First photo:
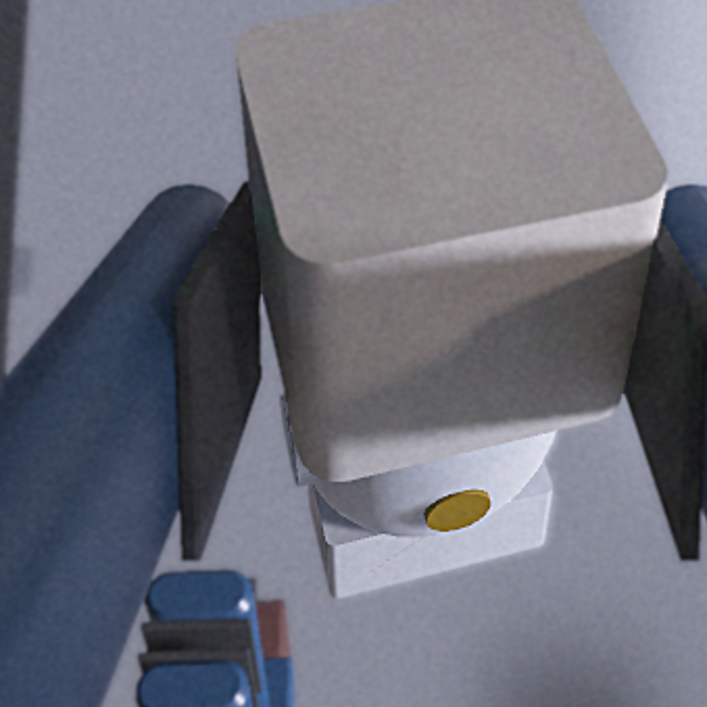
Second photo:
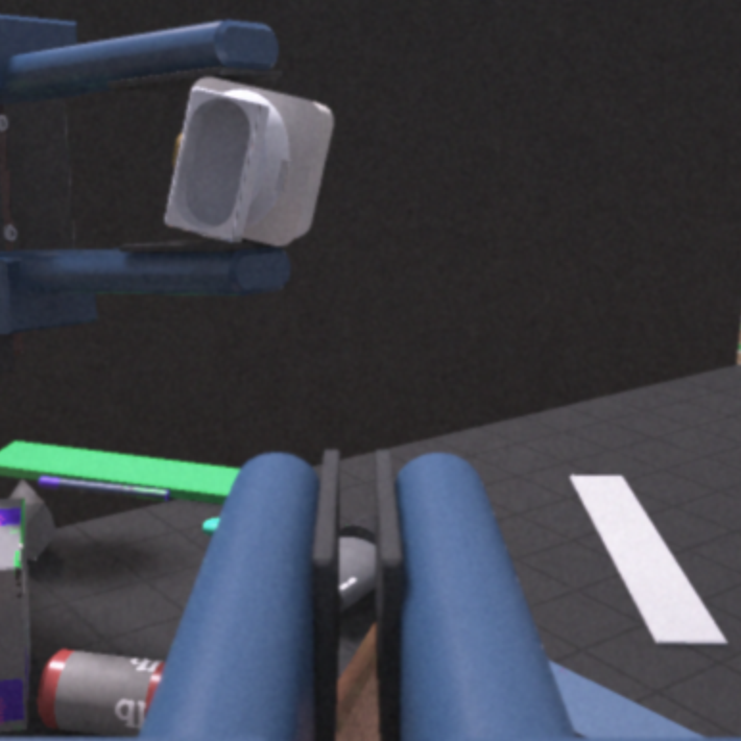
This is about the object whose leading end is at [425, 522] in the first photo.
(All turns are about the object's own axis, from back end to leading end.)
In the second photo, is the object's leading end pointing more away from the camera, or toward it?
toward
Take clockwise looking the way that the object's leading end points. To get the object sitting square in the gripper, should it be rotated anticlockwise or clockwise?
clockwise
